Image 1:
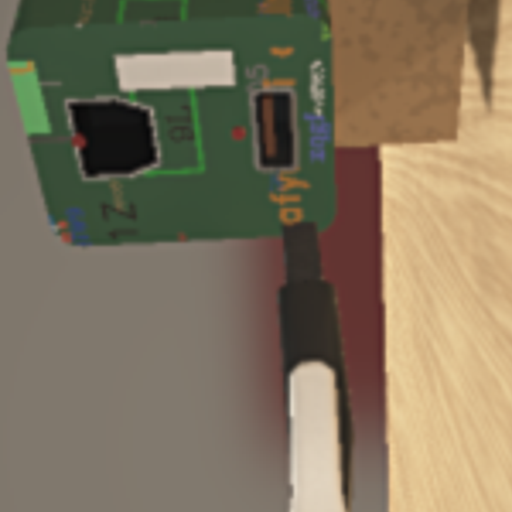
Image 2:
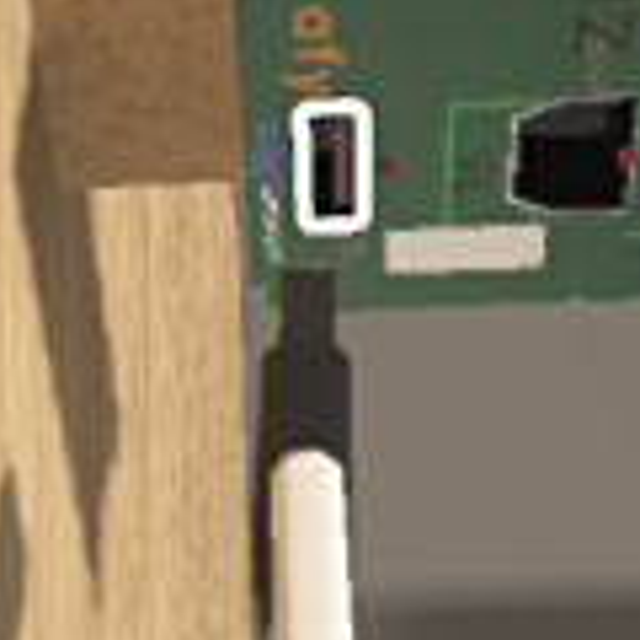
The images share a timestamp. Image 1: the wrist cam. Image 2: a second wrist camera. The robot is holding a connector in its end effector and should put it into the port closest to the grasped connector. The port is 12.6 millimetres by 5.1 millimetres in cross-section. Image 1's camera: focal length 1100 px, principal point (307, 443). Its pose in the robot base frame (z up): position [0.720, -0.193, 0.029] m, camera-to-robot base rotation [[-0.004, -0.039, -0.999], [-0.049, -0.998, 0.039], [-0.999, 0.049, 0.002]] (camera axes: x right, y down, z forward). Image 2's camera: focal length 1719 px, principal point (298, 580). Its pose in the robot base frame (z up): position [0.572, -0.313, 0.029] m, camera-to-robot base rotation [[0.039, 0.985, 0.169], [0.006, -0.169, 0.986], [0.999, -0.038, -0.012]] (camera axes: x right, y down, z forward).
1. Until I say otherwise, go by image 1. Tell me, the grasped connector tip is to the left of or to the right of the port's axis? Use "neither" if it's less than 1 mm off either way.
Right
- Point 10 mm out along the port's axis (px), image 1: (276, 171)
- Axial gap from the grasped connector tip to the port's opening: 26.0 mm
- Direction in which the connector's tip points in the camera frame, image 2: [0.02, -0.70, 0.71]
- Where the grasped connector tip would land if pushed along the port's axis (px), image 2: (303, 151)
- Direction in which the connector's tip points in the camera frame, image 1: [-0.08, -0.79, 0.60]

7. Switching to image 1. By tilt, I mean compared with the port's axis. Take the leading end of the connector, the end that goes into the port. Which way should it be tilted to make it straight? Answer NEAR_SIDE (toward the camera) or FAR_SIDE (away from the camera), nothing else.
FAR_SIDE

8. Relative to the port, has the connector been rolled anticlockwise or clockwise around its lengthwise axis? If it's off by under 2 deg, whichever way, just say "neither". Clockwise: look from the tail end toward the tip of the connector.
neither
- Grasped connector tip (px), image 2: (309, 326)
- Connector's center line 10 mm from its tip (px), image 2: (308, 399)
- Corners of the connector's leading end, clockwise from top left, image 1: (281, 222), (316, 219), (318, 286), (285, 289)
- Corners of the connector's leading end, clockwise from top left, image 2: (281, 268), (334, 267), (337, 381), (286, 382)
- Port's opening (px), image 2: (333, 167)

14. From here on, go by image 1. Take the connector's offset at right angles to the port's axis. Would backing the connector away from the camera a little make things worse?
Yes
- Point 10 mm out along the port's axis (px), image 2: (336, 230)
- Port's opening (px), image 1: (275, 130)
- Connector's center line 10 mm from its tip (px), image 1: (306, 310)
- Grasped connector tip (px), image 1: (300, 255)
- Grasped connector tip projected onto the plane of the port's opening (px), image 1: (294, 141)
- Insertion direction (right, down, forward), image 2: [-0.02, -0.74, 0.67]

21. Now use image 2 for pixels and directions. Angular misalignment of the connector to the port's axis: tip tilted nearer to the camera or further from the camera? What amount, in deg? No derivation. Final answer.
3 deg further

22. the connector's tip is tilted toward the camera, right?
no
